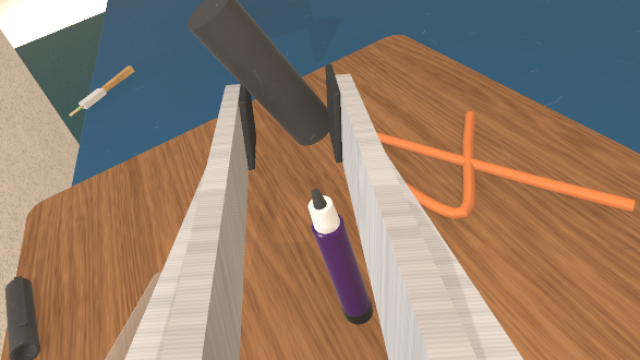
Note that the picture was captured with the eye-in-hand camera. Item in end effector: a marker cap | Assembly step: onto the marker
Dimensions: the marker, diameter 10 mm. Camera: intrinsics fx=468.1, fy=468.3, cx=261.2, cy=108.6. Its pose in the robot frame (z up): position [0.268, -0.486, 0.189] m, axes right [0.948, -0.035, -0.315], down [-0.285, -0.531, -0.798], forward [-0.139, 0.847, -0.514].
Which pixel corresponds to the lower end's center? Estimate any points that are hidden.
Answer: (314, 127)
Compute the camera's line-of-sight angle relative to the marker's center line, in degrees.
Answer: 48°
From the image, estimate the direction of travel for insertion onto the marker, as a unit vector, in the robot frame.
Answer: [0.00, 0.00, -1.00]
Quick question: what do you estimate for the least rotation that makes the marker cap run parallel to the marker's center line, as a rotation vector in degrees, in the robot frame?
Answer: [-6, 18, 0]
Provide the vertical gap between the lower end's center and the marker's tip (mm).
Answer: 29.9 mm
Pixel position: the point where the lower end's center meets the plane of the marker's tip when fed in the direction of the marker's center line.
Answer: (336, 194)
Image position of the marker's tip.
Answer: (315, 191)
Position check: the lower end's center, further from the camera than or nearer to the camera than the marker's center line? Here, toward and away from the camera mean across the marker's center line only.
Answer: Nearer
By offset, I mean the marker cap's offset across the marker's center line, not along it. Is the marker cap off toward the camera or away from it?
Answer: toward
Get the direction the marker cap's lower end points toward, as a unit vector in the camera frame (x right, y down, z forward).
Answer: [0.59, 0.61, 0.53]
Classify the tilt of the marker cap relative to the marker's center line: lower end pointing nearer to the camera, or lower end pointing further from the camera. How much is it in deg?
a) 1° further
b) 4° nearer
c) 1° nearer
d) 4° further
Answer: d
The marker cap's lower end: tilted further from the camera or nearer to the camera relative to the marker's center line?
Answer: Further
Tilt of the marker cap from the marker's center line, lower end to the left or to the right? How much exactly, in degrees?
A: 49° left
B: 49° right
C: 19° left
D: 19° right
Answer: D
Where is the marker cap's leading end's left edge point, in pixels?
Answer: (295, 139)
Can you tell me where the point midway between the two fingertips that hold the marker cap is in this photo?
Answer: (289, 100)
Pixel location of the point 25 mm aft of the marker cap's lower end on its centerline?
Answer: (267, 75)
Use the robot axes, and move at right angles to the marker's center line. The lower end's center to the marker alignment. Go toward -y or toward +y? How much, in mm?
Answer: +y, 4.4 mm
